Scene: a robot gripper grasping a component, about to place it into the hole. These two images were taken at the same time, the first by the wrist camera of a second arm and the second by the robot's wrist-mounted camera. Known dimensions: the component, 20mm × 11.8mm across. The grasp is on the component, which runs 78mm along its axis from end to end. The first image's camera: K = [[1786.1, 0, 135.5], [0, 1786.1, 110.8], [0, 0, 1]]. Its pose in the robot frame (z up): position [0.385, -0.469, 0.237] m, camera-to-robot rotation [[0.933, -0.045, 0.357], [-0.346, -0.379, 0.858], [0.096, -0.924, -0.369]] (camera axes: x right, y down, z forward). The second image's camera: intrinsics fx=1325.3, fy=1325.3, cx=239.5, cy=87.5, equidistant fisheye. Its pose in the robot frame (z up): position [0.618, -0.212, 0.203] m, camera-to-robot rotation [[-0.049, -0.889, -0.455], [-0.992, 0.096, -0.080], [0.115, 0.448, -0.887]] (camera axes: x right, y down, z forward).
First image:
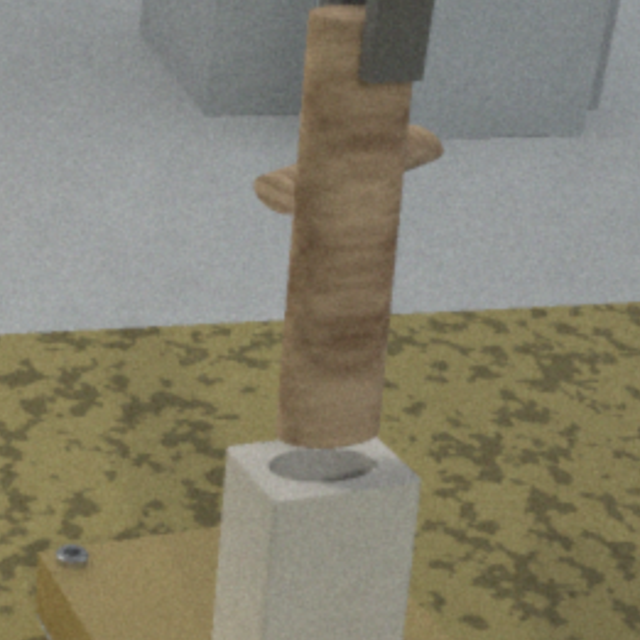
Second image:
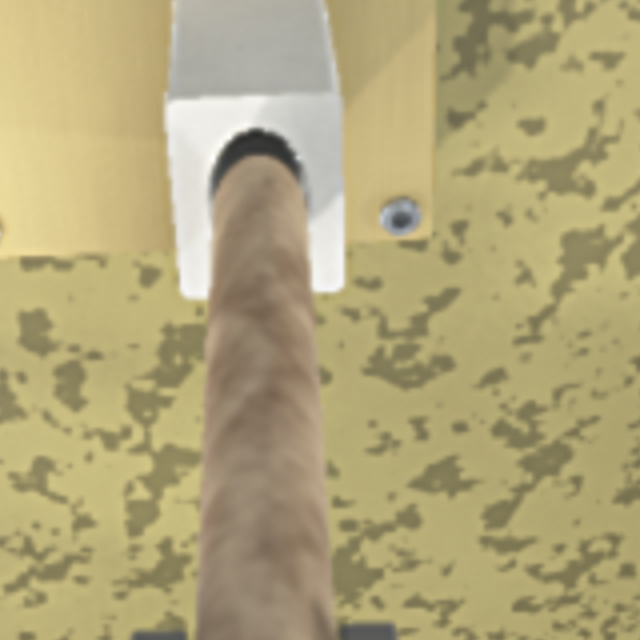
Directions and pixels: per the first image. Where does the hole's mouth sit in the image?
[323, 464]
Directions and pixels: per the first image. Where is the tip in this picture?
[327, 433]
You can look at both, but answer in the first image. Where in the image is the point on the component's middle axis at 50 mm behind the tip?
[350, 168]
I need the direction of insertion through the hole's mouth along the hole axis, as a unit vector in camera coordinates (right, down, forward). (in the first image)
[-0.06, 0.96, 0.28]
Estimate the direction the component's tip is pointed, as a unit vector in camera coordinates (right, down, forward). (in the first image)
[-0.05, 0.96, 0.26]
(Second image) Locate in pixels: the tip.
[260, 226]
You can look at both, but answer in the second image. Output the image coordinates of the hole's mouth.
[258, 200]
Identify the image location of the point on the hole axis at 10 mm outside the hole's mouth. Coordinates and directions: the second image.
[260, 244]
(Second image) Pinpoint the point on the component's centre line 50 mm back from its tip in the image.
[264, 522]
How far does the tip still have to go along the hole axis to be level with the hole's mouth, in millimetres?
6.2 mm
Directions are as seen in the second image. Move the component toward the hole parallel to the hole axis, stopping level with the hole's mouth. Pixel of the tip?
[259, 199]
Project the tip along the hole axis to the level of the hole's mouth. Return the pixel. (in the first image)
[324, 464]
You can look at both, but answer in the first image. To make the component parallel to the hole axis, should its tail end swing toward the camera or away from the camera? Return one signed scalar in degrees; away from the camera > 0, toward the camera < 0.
-1
